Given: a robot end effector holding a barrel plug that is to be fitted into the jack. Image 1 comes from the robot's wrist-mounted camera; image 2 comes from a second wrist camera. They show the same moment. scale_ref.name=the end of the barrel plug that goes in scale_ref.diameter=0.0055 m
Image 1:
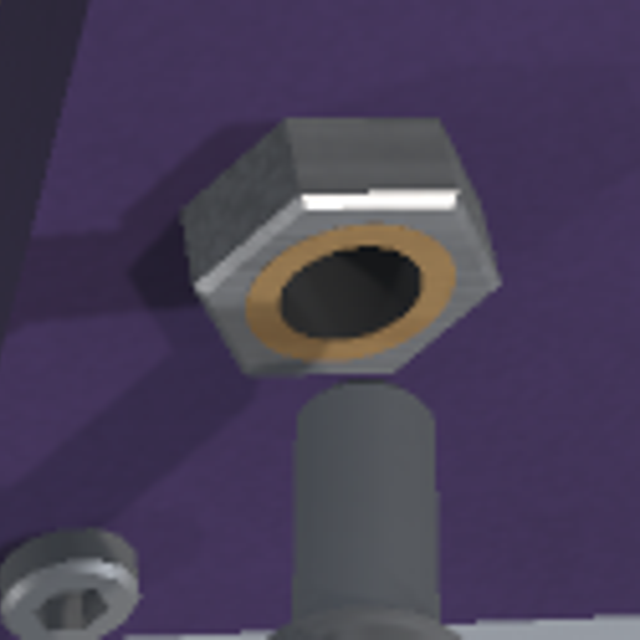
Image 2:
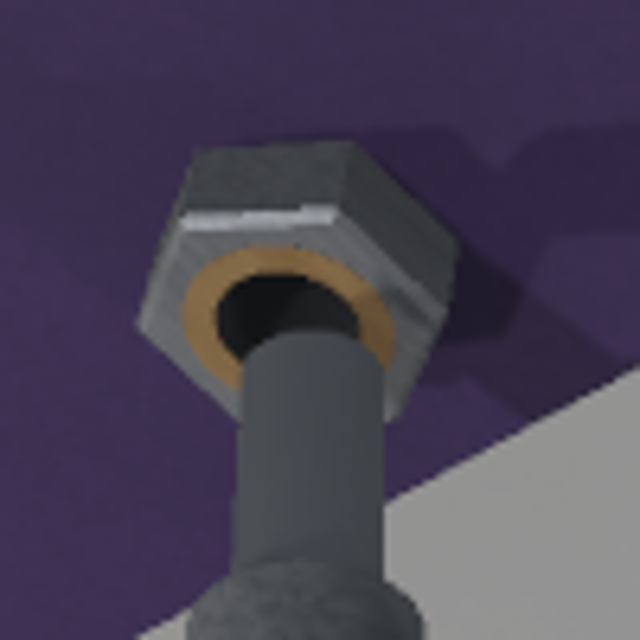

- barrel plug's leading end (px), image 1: (365, 408)
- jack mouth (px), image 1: (350, 293)
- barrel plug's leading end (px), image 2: (313, 357)
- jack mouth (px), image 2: (288, 327)
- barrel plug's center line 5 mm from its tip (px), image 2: (310, 477)
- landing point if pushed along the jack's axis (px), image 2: (327, 290)
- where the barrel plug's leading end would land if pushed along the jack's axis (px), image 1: (349, 334)
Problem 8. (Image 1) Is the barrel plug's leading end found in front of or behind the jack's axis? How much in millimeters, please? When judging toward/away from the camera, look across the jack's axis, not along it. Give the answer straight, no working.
3 mm behind
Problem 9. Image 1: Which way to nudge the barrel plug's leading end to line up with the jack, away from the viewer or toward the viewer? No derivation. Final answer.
toward
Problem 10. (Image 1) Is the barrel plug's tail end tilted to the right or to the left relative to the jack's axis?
left
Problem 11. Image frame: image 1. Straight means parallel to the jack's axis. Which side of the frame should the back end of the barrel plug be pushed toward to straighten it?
Right
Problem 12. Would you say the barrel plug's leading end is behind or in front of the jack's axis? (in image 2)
in front
